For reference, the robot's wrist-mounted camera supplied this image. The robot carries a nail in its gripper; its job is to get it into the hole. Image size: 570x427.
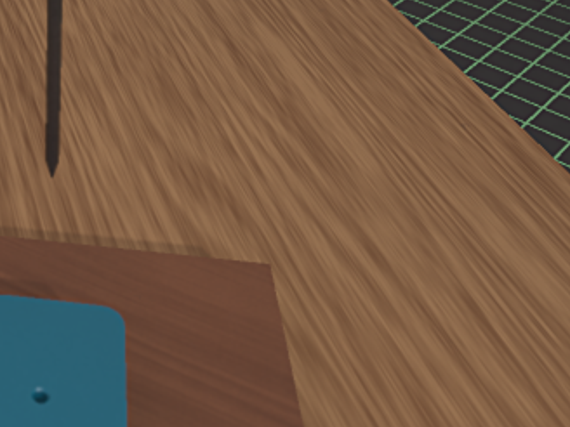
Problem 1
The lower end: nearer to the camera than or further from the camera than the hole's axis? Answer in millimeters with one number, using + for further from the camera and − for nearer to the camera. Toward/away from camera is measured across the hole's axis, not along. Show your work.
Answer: Lower end at (52, 177), hole at (40, 395)
Gap along the axis ≈ 43.0 mm
Pushed straight in, it lands at (37, 397)
Its miss has a component of 1.8 px nearer to the camera
Scale that way ≈ 5.32 px/mm
Offset = 1.8 / 5.32 = 0.3 mm
Answer: -0.3
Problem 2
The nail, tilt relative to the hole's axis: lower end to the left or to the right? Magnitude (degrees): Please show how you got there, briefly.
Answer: Lower end at (52, 177)
20 mm back along its center line: (54, 52)
If it were straight, that would be at (60, 52)
The difference has a component of 6.2 px to the left
At about 7.88 px/mm, that's 6.2 / 7.88 = 0.8 mm
Its upper end leans asin(0.8 / 20) = 2° that way, so its lower end points to the right
Answer: Right, 2°
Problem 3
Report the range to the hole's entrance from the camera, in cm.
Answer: 17.2 cm
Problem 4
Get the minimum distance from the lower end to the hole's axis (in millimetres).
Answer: 0.6 mm
